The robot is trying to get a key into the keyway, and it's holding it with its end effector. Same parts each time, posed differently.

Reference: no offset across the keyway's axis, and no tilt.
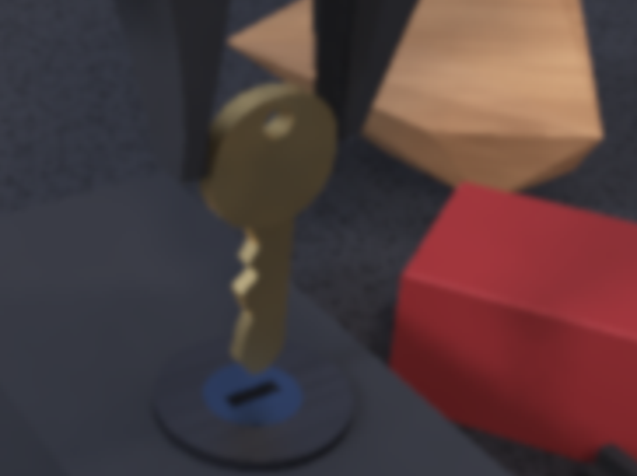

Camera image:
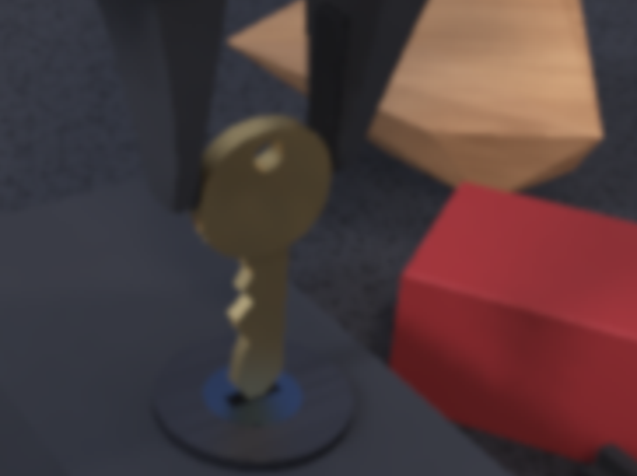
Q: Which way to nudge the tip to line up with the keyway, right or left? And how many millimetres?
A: 0.0 mm
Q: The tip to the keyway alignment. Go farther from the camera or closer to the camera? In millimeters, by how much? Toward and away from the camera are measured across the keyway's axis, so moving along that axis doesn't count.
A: farther, 0.1 mm
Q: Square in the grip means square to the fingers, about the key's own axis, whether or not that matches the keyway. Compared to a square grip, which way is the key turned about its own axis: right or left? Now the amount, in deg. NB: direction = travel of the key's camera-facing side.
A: left, 3 deg
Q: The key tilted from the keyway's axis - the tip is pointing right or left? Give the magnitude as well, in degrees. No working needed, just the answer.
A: right, 1 deg
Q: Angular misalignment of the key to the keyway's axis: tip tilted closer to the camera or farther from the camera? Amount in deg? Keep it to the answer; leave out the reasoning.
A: farther, 2 deg
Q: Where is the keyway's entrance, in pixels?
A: (252, 394)
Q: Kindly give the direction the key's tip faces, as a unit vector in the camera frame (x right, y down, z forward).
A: [0.00, 0.84, 0.54]

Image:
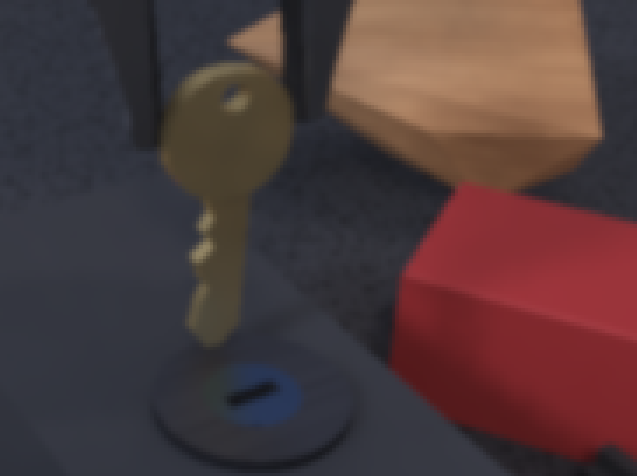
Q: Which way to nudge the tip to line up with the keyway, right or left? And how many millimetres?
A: right, 6.4 mm
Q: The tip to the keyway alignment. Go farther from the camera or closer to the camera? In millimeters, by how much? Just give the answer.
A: closer, 10.3 mm
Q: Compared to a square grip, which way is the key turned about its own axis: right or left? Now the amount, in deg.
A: right, 12 deg
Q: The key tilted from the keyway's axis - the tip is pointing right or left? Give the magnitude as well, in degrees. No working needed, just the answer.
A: left, 2 deg
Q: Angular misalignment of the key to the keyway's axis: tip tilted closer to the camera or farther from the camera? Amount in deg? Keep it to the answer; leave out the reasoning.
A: closer, 5 deg
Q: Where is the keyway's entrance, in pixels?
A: (252, 394)
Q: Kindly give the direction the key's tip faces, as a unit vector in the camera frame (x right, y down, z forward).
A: [-0.06, 0.89, 0.45]

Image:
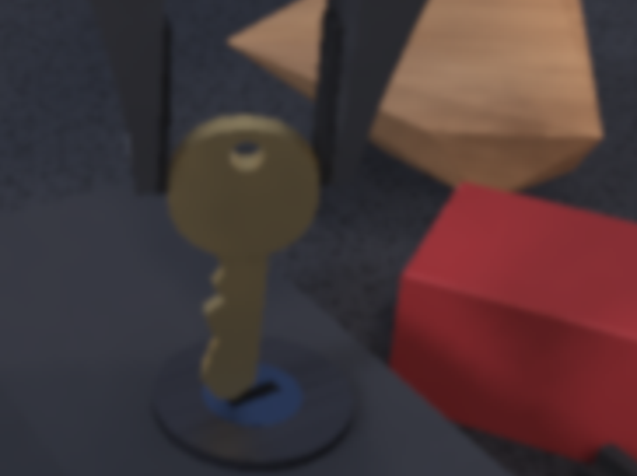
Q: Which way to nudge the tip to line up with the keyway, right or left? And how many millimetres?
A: right, 3.8 mm
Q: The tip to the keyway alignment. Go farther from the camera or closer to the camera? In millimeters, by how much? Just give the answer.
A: farther, 2.9 mm
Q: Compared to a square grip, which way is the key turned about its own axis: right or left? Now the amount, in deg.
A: left, 7 deg
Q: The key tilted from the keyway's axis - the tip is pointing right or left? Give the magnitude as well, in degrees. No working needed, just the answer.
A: left, 1 deg
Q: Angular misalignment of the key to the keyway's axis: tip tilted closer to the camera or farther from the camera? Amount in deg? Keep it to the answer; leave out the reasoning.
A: farther, 2 deg
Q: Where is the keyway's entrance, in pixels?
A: (252, 394)
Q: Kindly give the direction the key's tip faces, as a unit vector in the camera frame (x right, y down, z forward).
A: [-0.05, 0.83, 0.55]

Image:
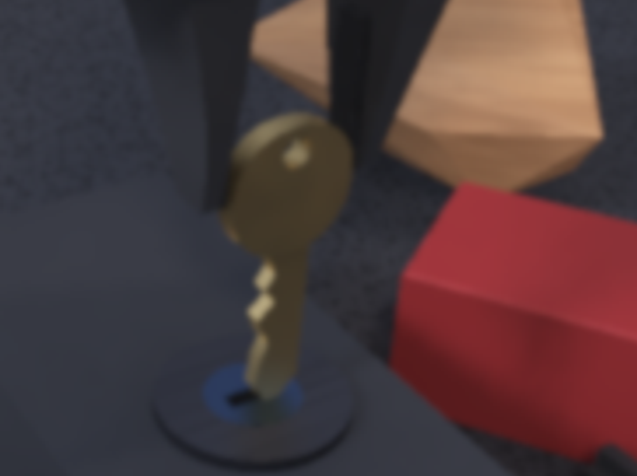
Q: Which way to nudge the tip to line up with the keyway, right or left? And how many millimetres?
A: left, 2.0 mm
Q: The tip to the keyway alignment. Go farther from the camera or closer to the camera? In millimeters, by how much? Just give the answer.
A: closer, 0.2 mm
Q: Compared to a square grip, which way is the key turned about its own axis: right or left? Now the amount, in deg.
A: 0 deg
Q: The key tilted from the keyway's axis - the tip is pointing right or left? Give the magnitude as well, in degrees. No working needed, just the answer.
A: left, 1 deg
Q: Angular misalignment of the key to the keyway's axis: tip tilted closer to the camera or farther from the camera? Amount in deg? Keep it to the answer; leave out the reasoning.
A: closer, 1 deg
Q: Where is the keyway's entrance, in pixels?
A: (252, 394)
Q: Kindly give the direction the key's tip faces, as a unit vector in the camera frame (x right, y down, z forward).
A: [-0.04, 0.86, 0.51]

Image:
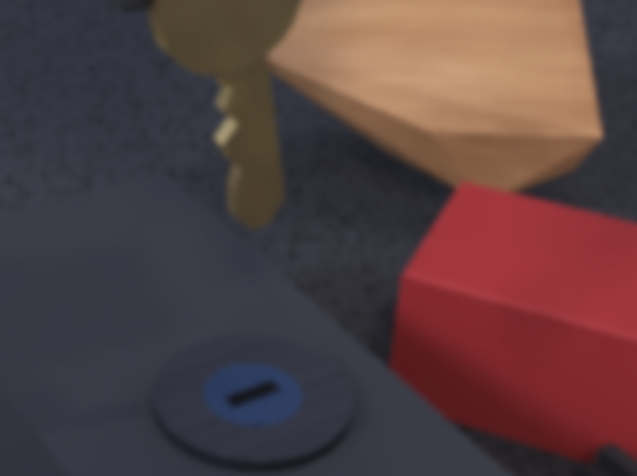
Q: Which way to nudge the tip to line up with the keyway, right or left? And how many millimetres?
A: right, 0.9 mm
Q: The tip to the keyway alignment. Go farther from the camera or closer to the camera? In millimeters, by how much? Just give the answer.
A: closer, 1.8 mm
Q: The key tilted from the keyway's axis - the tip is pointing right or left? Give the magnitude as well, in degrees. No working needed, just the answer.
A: right, 9 deg
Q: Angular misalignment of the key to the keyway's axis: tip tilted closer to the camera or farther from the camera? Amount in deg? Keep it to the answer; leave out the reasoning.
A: farther, 6 deg
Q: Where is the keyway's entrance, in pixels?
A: (252, 394)
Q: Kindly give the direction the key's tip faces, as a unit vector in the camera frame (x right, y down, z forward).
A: [0.14, 0.80, 0.59]

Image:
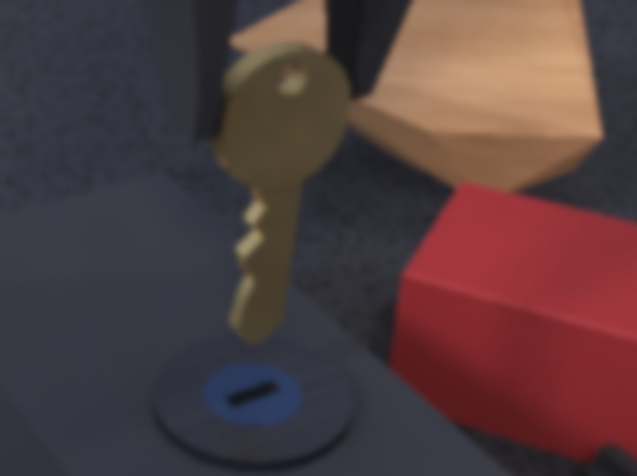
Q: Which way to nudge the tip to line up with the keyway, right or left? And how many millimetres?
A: right, 0.6 mm
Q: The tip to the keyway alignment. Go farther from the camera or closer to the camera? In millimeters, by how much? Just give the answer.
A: closer, 1.3 mm
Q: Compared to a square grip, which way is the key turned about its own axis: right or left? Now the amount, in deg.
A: left, 3 deg
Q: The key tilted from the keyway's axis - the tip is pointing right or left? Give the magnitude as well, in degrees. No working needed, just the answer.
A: left, 3 deg
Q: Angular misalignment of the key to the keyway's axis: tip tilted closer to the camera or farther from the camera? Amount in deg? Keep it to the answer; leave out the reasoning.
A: closer, 4 deg
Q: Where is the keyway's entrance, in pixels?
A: (252, 394)
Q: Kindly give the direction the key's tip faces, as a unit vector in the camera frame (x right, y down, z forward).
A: [-0.09, 0.88, 0.46]

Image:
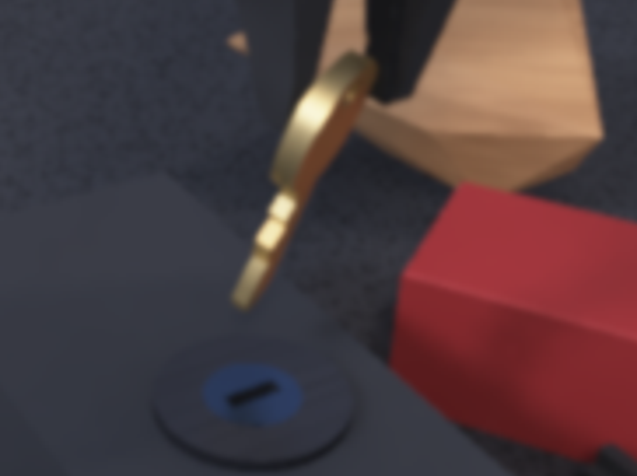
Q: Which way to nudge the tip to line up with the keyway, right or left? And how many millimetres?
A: right, 2.0 mm
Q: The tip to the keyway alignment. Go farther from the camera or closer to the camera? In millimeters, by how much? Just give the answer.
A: closer, 7.4 mm
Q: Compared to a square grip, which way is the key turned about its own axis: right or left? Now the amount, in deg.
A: right, 28 deg
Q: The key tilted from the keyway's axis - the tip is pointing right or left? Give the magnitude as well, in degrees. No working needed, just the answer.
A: left, 15 deg
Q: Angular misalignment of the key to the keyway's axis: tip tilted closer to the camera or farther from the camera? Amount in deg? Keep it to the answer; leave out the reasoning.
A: farther, 8 deg
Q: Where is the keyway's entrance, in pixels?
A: (252, 394)
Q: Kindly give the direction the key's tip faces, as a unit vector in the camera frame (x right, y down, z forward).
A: [-0.28, 0.72, 0.63]
